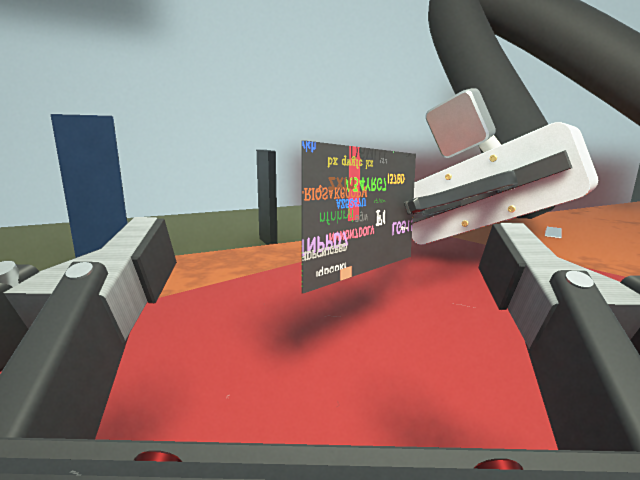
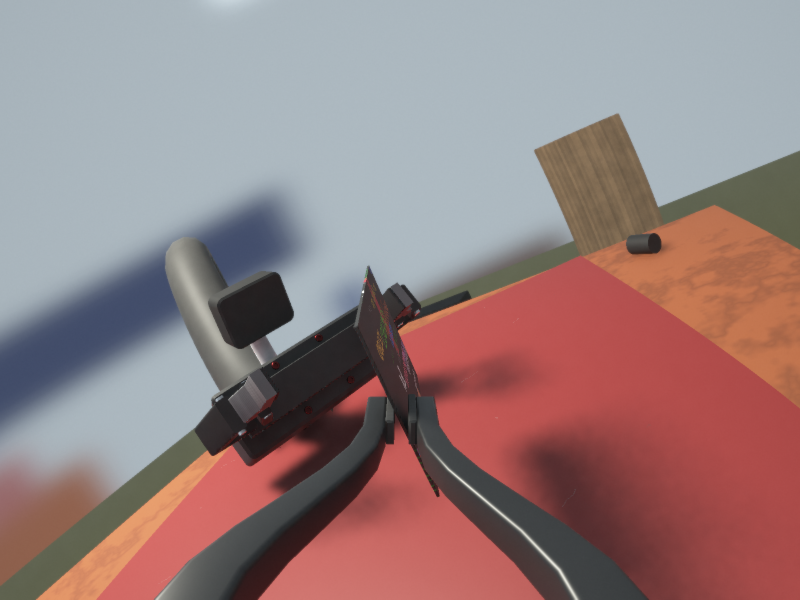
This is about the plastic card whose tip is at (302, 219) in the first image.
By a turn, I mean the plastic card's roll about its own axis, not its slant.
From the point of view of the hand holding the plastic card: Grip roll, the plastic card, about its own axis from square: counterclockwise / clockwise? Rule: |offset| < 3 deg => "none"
counterclockwise
